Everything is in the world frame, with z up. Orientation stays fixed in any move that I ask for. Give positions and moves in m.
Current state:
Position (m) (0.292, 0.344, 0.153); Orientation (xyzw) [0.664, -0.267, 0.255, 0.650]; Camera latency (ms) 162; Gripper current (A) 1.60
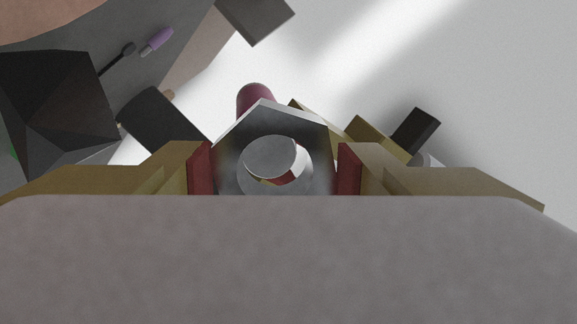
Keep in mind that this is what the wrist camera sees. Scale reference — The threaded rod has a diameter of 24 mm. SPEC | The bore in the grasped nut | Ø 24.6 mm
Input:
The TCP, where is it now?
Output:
(0.292, 0.344, 0.153)
